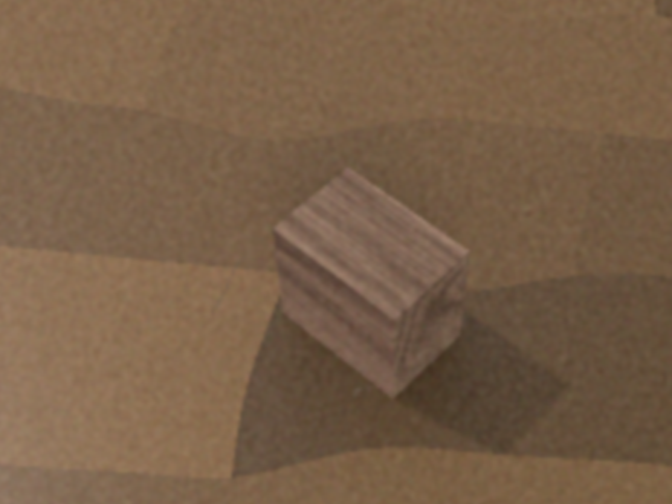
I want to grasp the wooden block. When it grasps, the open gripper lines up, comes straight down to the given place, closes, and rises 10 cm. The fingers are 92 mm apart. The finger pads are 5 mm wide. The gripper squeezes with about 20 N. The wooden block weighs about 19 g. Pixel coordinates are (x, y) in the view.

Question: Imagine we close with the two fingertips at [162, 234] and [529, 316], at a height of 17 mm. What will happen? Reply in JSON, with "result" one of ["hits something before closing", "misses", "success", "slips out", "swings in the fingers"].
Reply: {"result": "success"}
